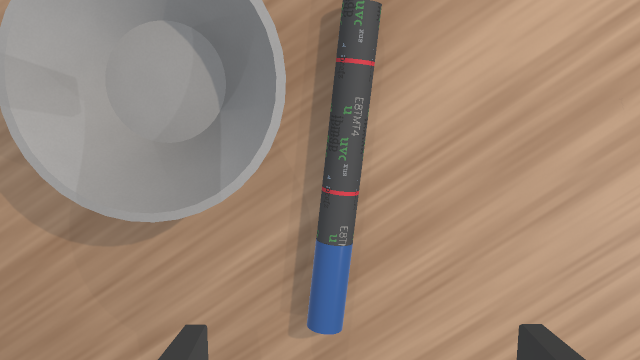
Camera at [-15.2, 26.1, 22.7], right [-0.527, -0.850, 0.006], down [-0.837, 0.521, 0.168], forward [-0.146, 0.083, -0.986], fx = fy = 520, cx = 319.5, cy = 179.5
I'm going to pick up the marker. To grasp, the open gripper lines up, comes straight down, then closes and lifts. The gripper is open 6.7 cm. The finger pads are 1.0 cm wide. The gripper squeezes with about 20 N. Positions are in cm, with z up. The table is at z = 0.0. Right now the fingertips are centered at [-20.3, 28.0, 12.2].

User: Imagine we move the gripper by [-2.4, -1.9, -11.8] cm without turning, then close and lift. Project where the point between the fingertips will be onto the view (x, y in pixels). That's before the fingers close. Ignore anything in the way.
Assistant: [404, 237]

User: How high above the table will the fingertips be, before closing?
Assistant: 0.4 cm

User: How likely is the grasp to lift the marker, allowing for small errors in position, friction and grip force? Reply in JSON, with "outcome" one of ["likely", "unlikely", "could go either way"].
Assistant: {"outcome": "unlikely"}
